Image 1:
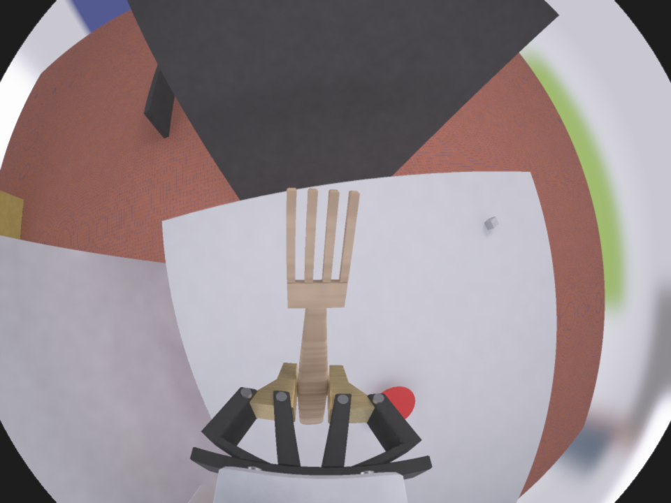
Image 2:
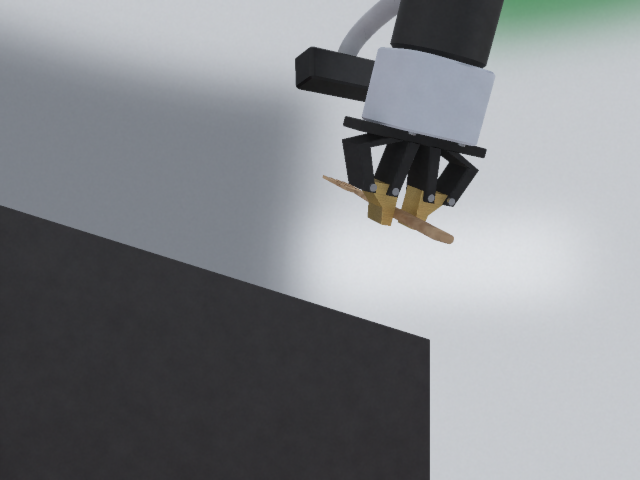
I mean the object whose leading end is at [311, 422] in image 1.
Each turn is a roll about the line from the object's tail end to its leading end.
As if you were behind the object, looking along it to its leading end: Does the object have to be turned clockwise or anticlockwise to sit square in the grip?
clockwise

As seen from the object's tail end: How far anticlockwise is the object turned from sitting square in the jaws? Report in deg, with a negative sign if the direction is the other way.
6.4
